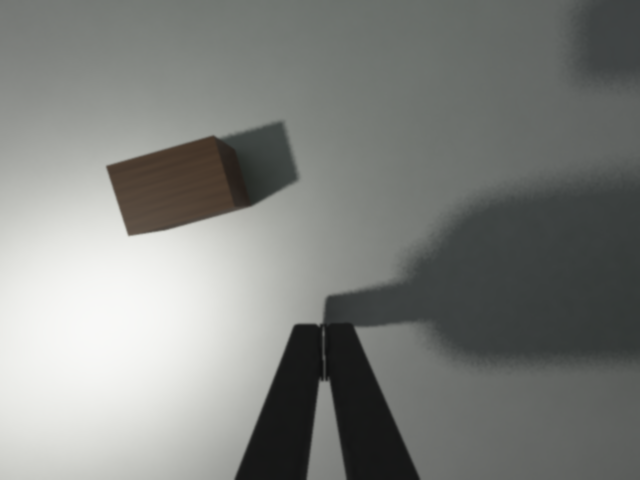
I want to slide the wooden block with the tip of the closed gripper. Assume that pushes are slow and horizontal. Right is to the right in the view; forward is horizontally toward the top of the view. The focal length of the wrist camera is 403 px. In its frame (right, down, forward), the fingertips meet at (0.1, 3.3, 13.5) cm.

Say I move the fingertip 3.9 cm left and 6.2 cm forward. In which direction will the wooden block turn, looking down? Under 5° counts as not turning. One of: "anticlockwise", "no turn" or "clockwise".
anticlockwise

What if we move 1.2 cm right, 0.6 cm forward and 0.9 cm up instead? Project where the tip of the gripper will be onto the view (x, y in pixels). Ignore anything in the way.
(361, 330)

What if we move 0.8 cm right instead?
(346, 339)

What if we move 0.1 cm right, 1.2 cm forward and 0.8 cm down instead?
(327, 297)

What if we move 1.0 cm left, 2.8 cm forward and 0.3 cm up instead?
(294, 258)
